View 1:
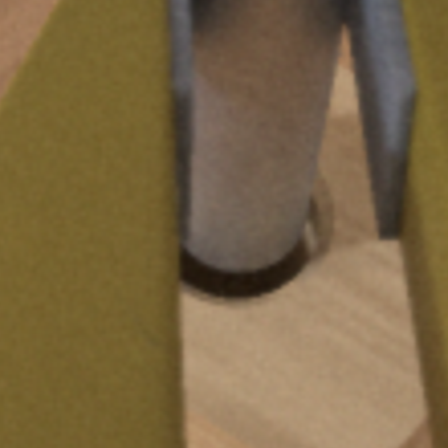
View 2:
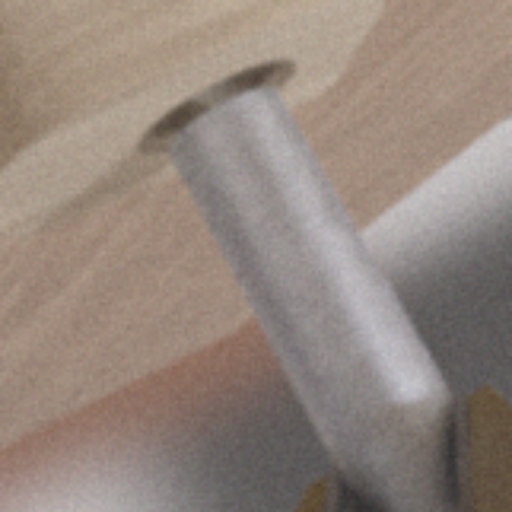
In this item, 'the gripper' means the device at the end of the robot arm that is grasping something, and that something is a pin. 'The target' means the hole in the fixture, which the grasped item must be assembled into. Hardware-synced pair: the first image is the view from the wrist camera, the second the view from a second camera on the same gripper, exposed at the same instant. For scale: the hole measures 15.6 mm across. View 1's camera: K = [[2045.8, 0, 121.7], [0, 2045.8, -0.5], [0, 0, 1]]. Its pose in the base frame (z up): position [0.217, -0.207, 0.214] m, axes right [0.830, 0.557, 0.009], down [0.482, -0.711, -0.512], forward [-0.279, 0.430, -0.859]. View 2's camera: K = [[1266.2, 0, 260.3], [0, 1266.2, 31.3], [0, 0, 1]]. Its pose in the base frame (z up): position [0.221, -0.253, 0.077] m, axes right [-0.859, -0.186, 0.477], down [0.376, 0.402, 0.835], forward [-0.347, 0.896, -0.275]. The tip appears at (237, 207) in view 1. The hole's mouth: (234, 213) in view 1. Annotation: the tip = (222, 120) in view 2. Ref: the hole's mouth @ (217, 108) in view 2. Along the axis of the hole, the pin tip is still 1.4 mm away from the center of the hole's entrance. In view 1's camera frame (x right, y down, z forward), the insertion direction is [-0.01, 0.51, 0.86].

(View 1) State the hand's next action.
It's lined up and straight, so slide it straight in.
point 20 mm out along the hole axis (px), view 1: (248, 110)
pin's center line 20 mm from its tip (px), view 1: (250, 102)
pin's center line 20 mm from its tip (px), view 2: (321, 299)
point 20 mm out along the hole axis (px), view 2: (315, 286)
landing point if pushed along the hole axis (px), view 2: (216, 109)
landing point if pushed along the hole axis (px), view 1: (236, 213)
